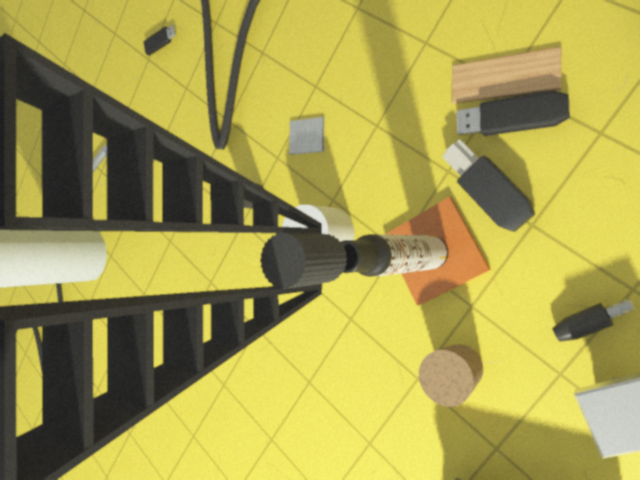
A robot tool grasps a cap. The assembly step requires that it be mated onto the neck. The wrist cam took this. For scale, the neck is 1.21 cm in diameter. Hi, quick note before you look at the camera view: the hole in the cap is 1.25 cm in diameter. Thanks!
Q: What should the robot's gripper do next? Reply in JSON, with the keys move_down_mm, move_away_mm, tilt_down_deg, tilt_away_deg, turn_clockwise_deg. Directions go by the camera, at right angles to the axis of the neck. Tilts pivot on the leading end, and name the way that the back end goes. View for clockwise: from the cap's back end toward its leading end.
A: {"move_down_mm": -0.1, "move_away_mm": 0.0, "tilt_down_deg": 0, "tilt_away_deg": 0, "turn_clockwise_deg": 0}
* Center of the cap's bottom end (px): (325, 258)
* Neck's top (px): (345, 256)
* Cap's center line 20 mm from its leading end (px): (291, 260)
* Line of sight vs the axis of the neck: 29°
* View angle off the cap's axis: 31°
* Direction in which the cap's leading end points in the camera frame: [0.52, 0.00, 0.85]
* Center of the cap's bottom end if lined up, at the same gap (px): (325, 257)
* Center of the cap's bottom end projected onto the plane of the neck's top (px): (345, 257)
